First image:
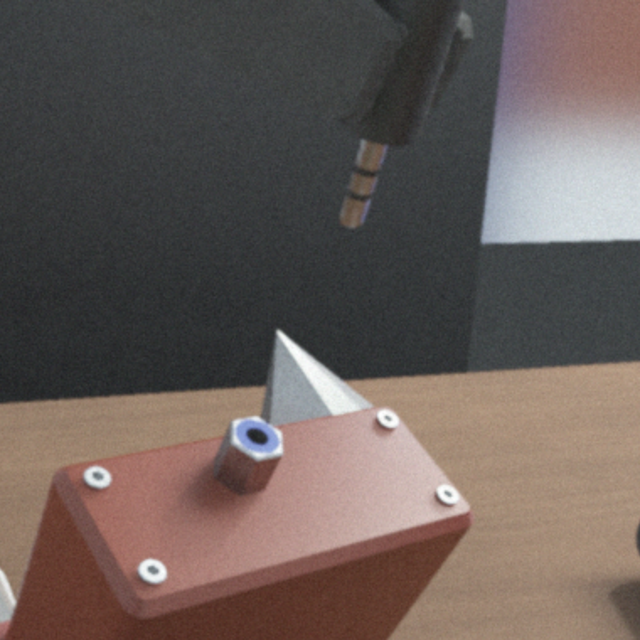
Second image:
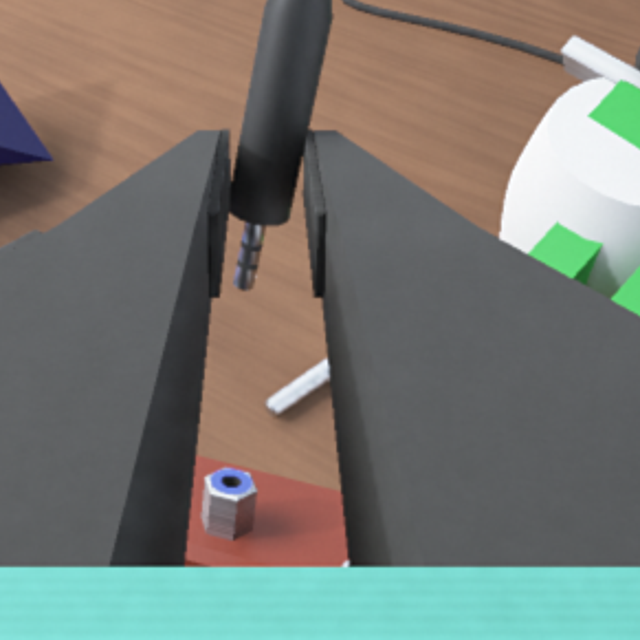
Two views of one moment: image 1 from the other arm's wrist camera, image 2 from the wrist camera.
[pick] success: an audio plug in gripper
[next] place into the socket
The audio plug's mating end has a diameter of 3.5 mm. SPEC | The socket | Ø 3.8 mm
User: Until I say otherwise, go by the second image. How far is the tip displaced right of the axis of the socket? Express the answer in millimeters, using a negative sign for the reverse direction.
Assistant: -1.5
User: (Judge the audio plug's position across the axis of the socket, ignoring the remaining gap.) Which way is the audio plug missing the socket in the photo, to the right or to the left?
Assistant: It's missing it to the left.
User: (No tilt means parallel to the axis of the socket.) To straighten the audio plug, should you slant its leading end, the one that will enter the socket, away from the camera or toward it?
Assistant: toward
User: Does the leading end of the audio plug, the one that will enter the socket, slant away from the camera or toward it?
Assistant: away
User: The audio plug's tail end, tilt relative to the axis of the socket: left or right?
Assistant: right
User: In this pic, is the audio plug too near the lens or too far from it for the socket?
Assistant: Too near
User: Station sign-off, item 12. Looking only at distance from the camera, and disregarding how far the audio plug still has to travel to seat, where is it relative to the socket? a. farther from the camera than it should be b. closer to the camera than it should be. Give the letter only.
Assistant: b
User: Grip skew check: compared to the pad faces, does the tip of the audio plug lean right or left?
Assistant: left
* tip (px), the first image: [349, 222]
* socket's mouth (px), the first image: [257, 436]
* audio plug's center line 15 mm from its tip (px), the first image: [381, 117]
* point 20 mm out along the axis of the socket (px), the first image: [303, 339]
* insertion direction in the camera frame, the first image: [-0.30, 0.66, 0.69]
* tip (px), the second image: [242, 287]
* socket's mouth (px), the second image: [231, 481]
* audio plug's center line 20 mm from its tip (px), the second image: [265, 177]
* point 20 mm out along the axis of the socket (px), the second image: [241, 381]
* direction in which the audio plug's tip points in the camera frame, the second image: [-0.18, 0.91, 0.36]
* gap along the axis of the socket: 38.3 mm
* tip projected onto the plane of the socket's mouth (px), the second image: [222, 488]
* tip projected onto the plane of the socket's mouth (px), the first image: [254, 424]
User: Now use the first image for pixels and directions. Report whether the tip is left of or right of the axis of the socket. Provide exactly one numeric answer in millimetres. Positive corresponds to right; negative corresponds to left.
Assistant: -1.2
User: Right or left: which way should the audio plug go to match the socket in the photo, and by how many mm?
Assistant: Right, 1.2 mm
